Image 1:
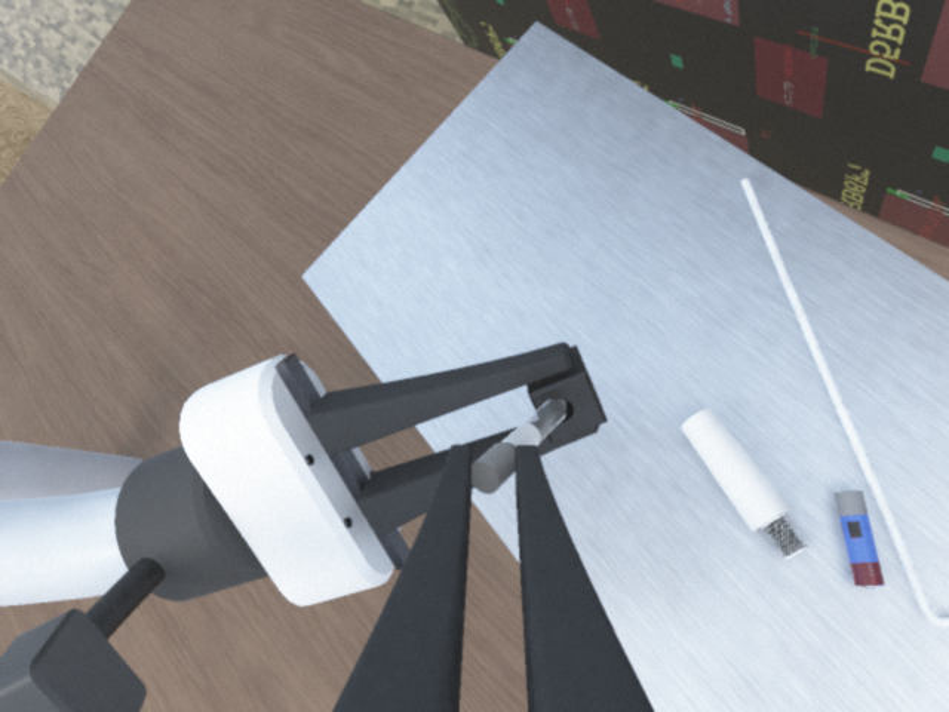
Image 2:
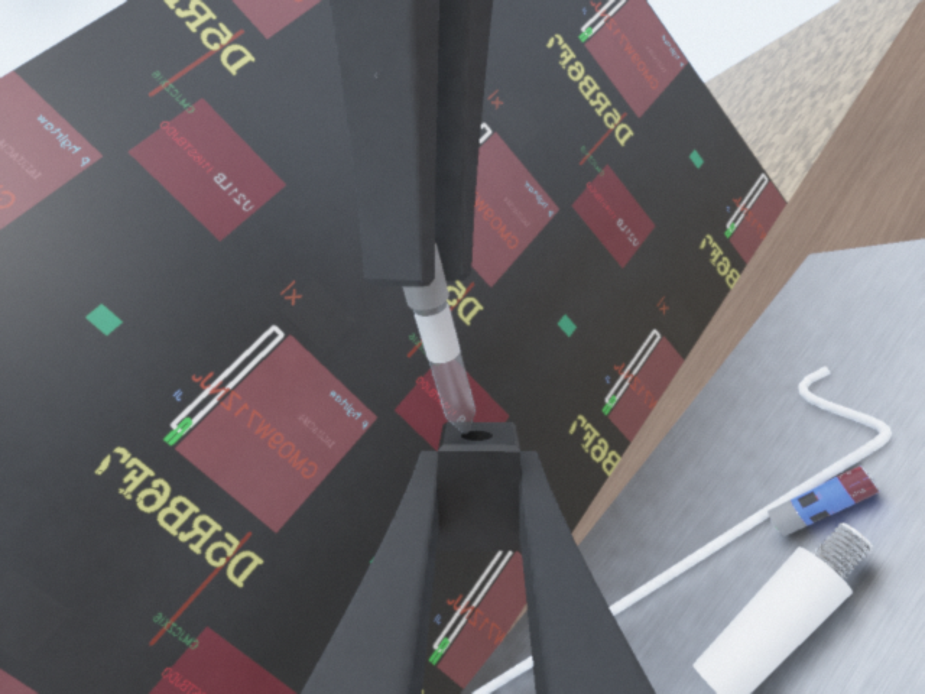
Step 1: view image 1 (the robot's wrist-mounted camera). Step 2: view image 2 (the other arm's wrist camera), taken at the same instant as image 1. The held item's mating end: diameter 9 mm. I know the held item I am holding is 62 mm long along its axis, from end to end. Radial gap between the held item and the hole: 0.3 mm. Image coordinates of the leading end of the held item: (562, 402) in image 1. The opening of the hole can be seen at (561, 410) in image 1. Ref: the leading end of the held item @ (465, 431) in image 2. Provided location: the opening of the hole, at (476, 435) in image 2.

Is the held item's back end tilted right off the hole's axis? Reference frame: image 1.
no
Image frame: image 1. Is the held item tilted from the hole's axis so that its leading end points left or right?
right
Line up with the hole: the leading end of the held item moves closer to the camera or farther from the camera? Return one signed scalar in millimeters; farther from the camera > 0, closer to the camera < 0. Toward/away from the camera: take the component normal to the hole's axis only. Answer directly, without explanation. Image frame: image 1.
3.6
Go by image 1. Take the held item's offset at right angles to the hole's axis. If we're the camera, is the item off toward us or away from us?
toward us
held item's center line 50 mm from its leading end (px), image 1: (502, 460)
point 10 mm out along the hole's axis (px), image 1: (564, 422)
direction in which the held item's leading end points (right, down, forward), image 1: [0.49, -0.30, 0.82]
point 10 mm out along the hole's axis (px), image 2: (476, 403)
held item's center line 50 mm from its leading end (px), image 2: (426, 292)
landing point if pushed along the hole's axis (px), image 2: (465, 433)
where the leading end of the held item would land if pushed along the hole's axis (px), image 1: (562, 401)
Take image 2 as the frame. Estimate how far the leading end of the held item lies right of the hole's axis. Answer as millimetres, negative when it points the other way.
-3.3
